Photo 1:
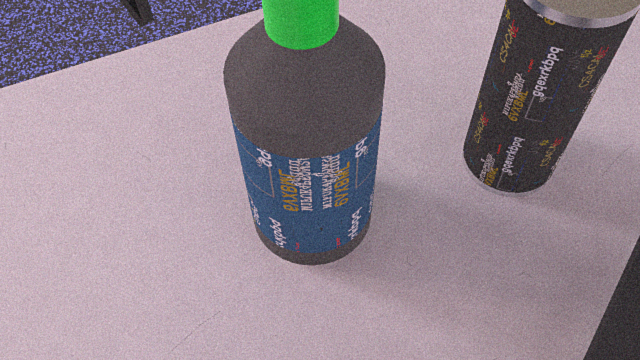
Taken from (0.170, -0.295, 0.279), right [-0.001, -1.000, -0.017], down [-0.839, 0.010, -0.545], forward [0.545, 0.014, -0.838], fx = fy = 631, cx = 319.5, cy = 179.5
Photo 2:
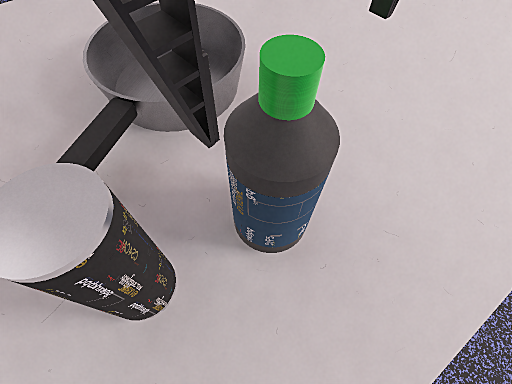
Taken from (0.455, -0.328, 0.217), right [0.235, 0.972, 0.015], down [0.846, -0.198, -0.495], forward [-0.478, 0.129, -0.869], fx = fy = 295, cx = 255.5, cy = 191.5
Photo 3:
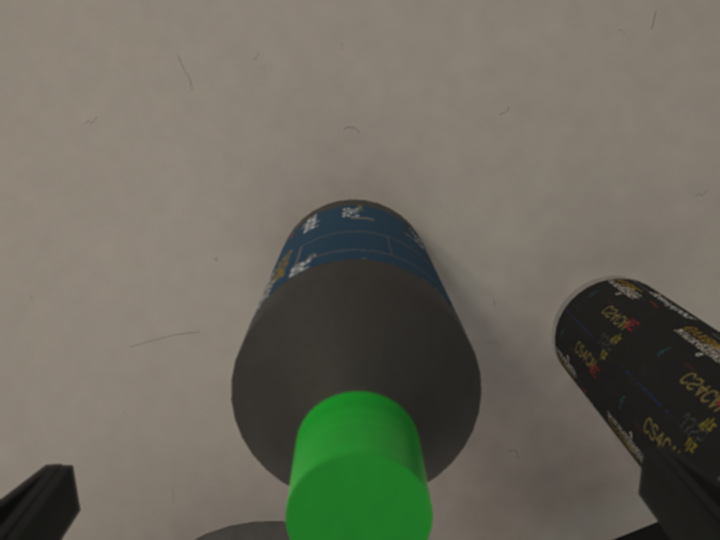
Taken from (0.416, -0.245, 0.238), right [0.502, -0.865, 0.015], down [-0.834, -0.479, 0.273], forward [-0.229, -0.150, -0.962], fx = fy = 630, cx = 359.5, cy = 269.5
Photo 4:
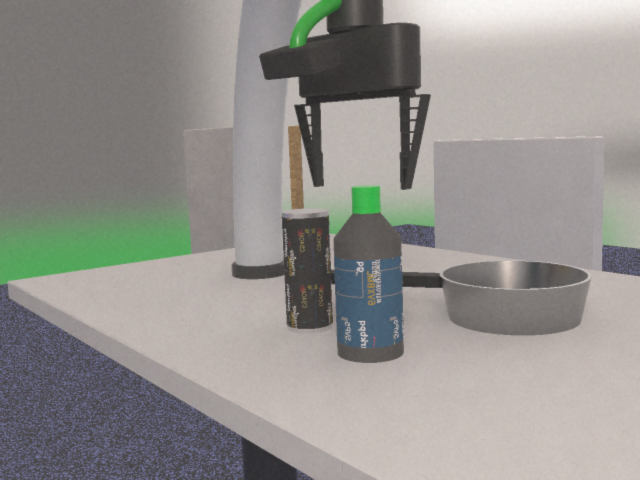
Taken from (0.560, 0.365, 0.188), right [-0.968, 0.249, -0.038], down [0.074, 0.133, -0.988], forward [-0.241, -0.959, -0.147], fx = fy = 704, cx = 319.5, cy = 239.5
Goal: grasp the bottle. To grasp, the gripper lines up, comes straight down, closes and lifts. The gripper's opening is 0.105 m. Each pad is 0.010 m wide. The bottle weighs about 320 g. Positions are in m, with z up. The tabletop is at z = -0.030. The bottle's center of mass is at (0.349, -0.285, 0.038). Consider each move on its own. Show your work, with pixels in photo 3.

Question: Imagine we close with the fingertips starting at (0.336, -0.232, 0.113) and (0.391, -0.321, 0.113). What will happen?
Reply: Open fingertips: (115, 390) and (597, 377)
Their height above the table: 0.143 m
Way in: clear.
The fingers overlap it by 0.023 m from their tips.
They meet a corner or a slope.
That's too steep for friction to hold.
Answer: It slips out as the fingers close.

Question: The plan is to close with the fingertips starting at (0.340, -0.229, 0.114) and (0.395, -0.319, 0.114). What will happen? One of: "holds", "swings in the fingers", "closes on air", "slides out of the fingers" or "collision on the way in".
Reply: Open fingertips: (111, 369) and (599, 356)
Their height above the table: 0.144 m
Way in: clear.
Between the pads: nothing. They close 0.003 m to the side of it.
Answer: closes on air
